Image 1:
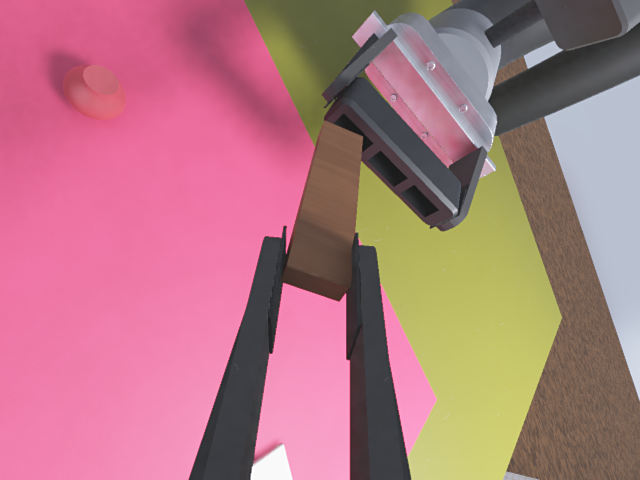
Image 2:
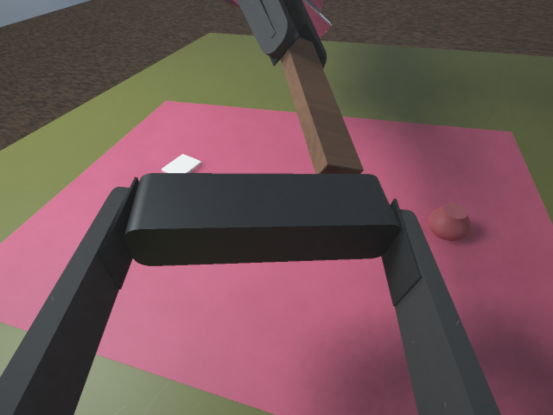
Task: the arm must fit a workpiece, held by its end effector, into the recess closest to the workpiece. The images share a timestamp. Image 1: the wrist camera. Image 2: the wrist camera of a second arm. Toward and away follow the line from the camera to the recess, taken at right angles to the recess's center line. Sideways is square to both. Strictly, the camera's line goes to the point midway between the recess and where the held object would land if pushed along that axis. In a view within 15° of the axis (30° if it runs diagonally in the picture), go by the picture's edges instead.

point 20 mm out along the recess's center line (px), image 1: [340, 157]
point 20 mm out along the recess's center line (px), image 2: [322, 158]
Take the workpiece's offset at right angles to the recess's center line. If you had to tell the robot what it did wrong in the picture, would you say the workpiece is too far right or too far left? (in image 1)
I'd say it's too far left.
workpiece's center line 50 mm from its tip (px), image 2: [310, 89]
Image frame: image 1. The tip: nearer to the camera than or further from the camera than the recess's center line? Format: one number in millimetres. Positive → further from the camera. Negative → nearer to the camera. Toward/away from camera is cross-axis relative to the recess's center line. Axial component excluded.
-2
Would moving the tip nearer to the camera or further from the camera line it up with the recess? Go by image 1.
further
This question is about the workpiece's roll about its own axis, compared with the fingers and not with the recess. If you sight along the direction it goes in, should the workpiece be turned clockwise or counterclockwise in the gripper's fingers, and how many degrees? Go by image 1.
Counterclockwise, 15.8 degrees
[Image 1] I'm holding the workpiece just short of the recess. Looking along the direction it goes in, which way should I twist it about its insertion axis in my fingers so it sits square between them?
Counterclockwise
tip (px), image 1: [340, 135]
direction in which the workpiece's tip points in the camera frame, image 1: [0.12, -0.69, 0.72]
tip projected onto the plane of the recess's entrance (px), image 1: [346, 125]
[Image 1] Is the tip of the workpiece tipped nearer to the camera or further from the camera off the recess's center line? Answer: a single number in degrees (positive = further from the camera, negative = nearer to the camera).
8.7
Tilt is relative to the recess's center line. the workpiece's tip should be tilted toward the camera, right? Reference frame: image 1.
yes
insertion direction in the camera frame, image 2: [0.10, 0.75, -0.65]
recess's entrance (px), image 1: [352, 134]
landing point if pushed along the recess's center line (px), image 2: [346, 190]
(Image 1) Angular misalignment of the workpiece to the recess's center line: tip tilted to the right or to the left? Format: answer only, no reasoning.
left
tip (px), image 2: [340, 173]
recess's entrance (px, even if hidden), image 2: [332, 192]
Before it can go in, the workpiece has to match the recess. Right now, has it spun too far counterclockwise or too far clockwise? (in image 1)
counterclockwise
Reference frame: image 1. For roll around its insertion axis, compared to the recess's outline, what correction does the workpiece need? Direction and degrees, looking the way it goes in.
Clockwise 19.5°
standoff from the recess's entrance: 9 mm
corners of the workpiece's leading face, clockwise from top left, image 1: [324, 119], [363, 136], [355, 150], [318, 135]
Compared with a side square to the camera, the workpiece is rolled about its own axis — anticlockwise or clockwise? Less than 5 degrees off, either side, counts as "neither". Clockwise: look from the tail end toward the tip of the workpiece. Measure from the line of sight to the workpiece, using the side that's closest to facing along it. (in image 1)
clockwise
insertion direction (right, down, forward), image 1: [0.33, -0.70, 0.63]
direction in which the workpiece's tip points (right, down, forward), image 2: [0.19, 0.86, -0.48]
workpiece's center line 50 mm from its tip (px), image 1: [328, 203]
